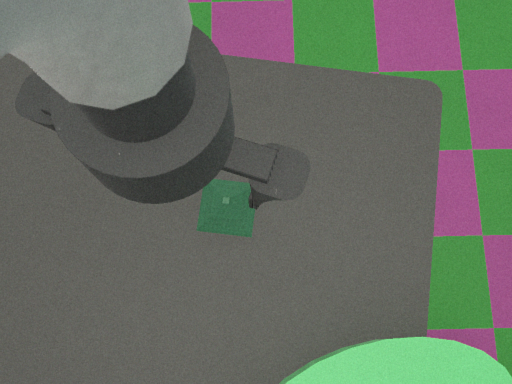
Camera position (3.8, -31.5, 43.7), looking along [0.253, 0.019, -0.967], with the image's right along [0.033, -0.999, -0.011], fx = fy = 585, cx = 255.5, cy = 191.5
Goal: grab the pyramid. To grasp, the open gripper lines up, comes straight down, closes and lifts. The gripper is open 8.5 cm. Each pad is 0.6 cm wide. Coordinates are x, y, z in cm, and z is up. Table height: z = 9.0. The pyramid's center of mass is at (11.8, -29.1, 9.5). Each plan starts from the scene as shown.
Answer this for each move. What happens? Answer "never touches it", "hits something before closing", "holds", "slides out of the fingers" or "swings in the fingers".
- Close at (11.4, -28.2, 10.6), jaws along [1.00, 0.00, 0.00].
never touches it
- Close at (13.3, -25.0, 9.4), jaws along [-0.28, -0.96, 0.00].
hits something before closing
